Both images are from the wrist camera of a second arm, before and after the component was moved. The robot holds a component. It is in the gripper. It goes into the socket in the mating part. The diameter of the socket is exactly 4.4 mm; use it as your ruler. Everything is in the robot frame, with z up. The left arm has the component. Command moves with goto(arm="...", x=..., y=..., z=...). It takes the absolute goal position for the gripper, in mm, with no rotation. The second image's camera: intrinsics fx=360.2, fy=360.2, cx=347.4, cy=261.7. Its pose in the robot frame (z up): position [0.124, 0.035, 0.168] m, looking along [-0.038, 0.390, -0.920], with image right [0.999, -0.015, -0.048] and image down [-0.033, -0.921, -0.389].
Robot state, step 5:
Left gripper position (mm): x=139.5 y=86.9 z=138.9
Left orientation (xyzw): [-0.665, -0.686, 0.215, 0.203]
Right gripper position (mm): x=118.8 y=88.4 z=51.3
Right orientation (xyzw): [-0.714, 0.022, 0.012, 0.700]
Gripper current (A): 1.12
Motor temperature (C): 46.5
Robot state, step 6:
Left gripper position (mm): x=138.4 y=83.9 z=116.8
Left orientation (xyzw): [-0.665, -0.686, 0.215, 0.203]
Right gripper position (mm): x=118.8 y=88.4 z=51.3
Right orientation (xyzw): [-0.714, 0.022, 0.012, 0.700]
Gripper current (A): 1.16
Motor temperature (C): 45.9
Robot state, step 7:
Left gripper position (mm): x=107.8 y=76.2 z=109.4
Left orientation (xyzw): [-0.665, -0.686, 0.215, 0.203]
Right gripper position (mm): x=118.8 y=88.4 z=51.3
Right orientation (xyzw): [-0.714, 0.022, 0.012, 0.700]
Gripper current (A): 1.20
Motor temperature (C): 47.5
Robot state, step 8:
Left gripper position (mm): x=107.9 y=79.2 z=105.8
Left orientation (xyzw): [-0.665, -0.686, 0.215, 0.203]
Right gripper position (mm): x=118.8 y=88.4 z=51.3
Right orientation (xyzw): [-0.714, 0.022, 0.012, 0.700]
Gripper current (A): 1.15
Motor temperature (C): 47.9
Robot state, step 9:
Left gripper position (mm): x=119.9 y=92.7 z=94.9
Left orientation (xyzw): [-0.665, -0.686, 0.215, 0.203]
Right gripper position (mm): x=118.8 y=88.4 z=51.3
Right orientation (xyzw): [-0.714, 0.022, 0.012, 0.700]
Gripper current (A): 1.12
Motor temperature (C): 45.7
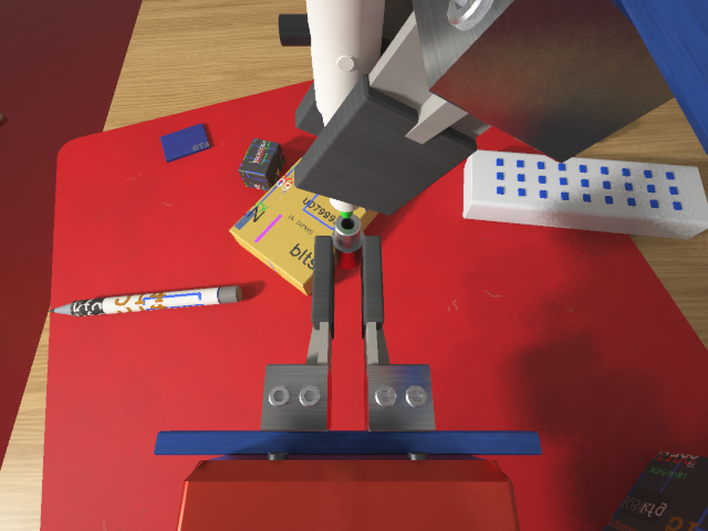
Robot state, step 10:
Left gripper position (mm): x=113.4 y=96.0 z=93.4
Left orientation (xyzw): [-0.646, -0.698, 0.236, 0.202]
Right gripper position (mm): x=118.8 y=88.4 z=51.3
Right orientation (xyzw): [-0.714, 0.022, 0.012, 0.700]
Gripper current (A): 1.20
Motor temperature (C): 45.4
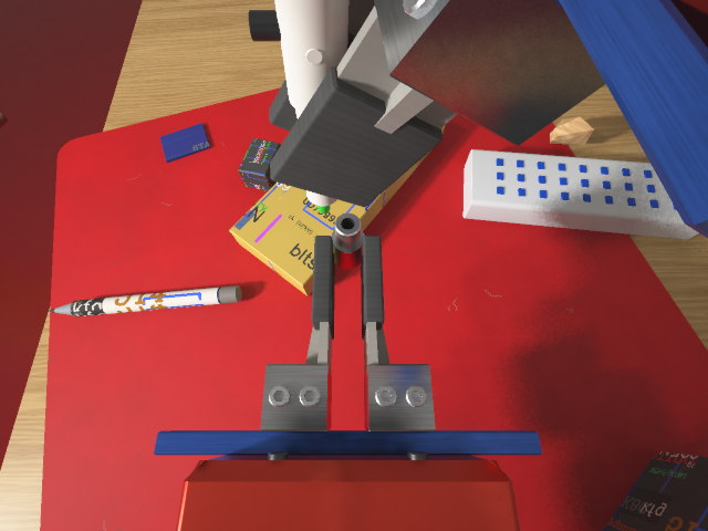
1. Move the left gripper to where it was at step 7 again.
goto(arm="left", x=107.8, y=76.2, z=109.4)
